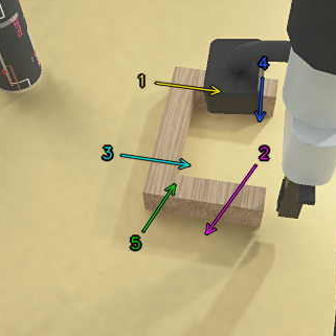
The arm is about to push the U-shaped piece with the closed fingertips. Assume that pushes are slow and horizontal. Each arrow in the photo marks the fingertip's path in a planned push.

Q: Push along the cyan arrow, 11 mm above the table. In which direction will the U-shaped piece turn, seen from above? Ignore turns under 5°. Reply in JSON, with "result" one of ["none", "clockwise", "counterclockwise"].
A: {"result": "counterclockwise"}
